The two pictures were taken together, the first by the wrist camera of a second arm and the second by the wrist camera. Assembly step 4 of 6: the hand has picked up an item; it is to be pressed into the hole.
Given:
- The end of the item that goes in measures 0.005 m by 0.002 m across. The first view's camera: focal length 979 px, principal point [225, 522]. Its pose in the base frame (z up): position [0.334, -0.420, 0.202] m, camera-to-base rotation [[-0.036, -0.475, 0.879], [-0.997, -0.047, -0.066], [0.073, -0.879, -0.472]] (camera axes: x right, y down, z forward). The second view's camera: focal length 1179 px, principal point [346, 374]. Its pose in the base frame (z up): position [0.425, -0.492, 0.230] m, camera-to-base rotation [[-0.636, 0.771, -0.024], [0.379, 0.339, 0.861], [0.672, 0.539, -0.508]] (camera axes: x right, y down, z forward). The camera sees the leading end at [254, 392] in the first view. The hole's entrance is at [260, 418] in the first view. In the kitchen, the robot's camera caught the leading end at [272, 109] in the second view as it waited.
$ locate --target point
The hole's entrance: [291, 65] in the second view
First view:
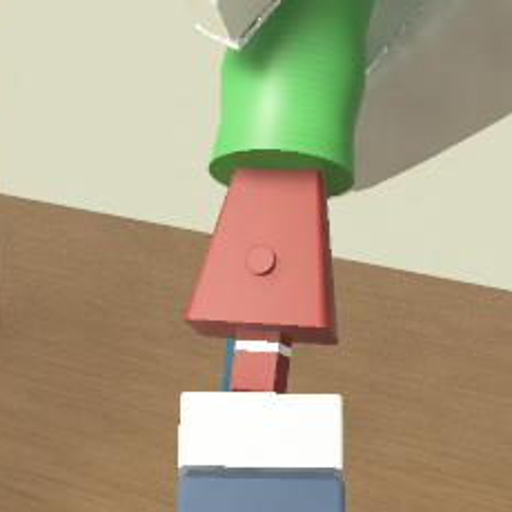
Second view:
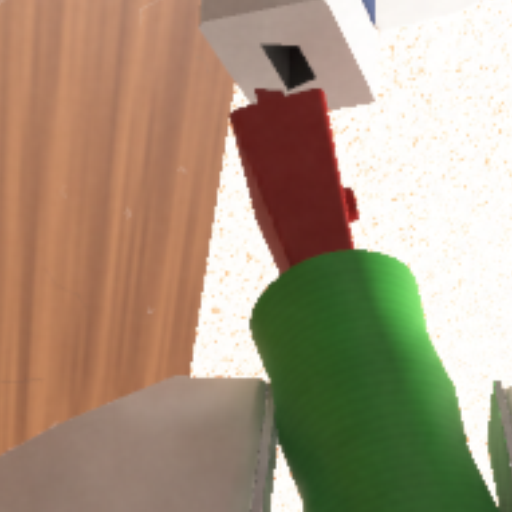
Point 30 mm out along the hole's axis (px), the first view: [264, 120]
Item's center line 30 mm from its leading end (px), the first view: [297, 43]
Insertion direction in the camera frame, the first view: [-0.02, 0.95, -0.32]
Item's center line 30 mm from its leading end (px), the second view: [382, 467]
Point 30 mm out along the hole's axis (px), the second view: [278, 463]
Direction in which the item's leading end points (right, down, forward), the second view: [-0.25, -0.82, 0.52]
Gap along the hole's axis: 3 mm
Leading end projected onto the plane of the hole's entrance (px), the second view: [274, 72]
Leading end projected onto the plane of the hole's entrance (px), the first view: [254, 426]
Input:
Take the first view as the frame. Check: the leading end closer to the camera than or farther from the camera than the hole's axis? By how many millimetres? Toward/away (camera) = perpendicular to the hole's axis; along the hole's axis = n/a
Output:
Farther, 1 mm
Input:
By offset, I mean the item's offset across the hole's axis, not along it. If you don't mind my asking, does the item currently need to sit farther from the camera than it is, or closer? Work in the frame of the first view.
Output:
closer
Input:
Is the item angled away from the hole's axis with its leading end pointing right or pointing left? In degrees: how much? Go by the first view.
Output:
Left, 6°
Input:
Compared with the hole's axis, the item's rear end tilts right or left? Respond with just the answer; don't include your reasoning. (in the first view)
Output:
Right
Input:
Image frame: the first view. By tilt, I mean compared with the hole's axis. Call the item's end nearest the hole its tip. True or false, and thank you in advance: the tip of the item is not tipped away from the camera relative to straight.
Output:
False
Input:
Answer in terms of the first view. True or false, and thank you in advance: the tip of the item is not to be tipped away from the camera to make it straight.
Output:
True
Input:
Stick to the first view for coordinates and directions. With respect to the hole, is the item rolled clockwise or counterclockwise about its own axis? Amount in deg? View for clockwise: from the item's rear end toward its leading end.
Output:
Clockwise, 13°
